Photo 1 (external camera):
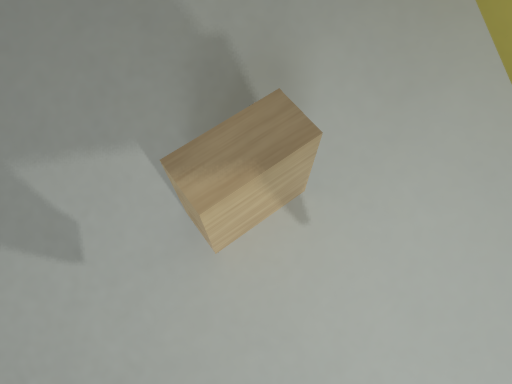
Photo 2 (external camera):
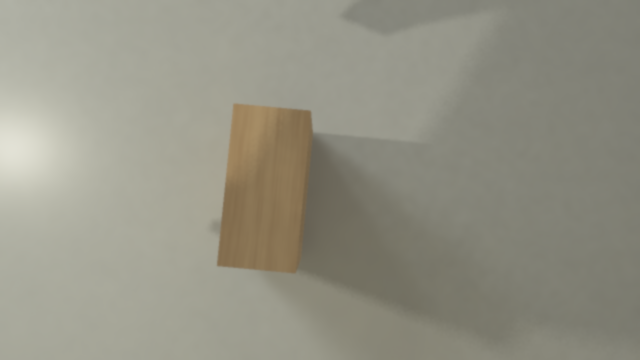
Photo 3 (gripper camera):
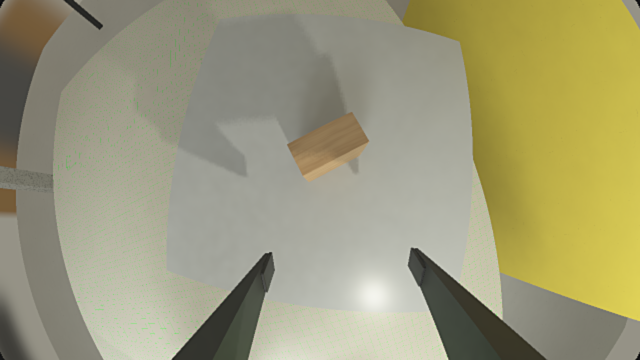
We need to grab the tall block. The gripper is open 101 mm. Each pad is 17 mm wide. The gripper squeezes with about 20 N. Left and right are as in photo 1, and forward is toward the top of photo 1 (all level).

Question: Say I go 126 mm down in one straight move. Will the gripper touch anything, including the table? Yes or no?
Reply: Yes
